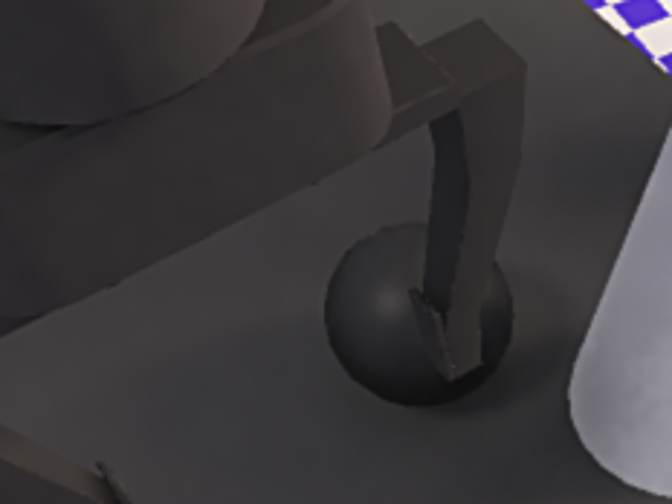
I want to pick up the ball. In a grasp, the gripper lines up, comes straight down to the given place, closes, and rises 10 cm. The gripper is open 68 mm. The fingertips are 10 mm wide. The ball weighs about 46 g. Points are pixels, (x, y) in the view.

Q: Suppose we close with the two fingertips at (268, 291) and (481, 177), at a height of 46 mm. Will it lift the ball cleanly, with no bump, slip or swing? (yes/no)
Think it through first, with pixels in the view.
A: Way in: clear.
The fingers overlap it by 4 mm from their tips.
They meet a corner or a slope.
That's too steep for friction to hold.
Answer: no
